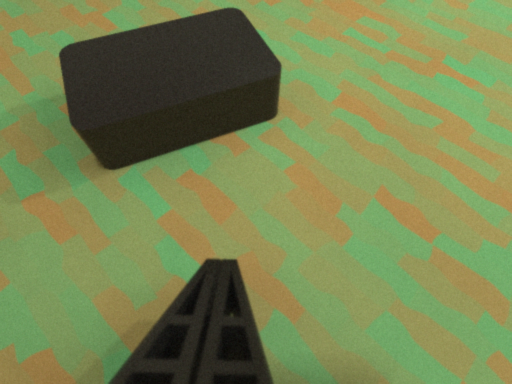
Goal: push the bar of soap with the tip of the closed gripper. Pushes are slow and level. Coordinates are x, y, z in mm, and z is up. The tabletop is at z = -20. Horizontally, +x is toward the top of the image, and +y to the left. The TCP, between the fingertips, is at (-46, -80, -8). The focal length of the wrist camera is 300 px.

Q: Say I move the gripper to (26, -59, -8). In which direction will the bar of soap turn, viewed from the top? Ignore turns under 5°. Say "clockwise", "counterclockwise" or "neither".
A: neither

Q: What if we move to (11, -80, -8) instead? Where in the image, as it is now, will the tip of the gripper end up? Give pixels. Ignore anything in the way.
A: (230, 132)
